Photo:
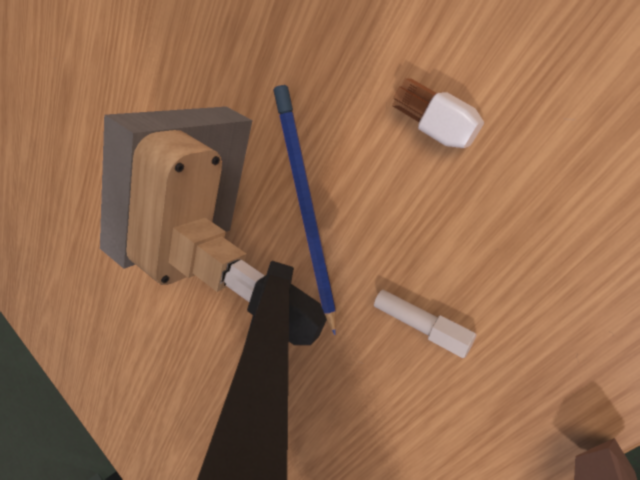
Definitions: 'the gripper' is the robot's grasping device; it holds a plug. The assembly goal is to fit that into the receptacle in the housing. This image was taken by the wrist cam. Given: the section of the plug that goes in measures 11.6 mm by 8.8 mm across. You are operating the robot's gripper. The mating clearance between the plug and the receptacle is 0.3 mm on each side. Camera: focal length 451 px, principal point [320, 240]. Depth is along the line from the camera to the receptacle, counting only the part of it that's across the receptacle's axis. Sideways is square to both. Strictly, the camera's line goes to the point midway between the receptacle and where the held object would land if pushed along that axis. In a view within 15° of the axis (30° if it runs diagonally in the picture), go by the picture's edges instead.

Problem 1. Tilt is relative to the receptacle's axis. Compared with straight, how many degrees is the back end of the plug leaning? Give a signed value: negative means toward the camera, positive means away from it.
+6°
